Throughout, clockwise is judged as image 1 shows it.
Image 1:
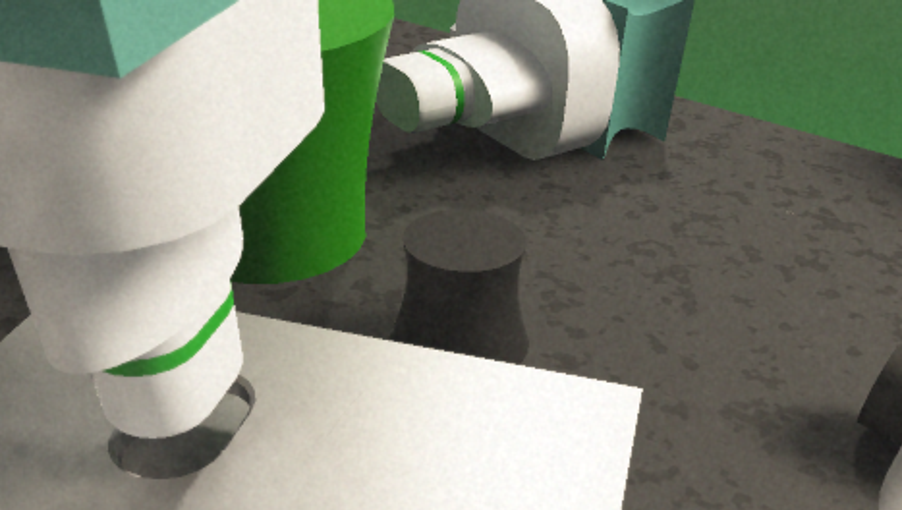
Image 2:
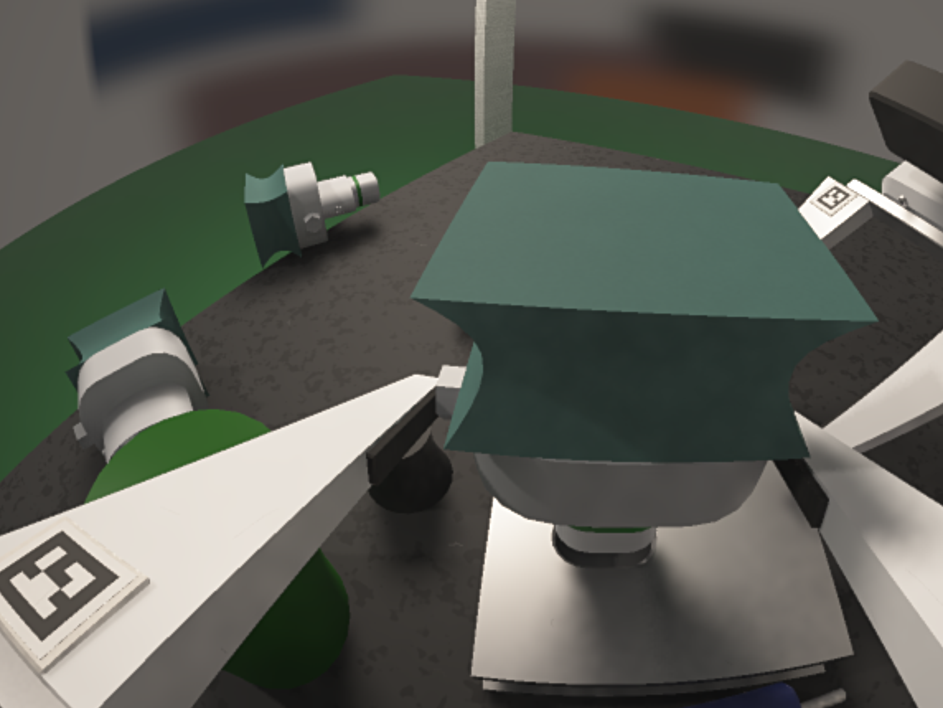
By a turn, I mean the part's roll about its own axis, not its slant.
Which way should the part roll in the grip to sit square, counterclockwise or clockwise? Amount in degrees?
4° clockwise
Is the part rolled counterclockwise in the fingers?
Yes
